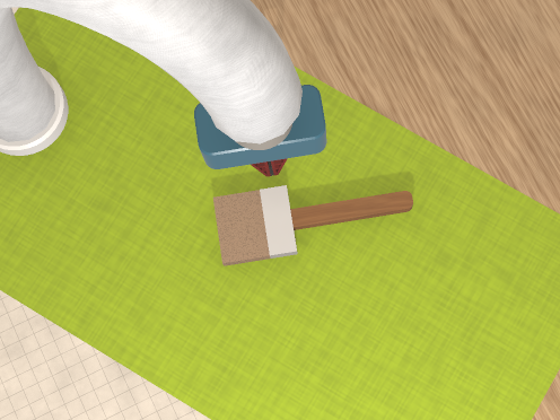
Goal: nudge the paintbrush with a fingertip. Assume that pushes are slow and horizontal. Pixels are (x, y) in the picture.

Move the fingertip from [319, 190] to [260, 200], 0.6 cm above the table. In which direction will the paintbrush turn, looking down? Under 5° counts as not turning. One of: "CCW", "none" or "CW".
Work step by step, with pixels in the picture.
In the picture, it goes mostly left.
The center of mass is at [288, 220].
The push's line passes above the center of mass.
Pushing left, above the center of mass, turns it counterclockwise.
Answer: CCW
